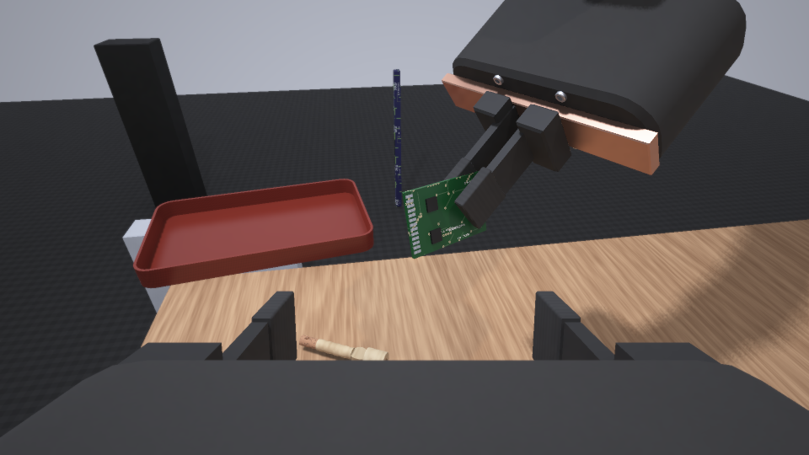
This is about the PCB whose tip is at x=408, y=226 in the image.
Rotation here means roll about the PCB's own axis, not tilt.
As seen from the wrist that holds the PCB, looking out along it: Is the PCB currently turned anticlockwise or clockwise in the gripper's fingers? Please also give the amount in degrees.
clockwise, 19°
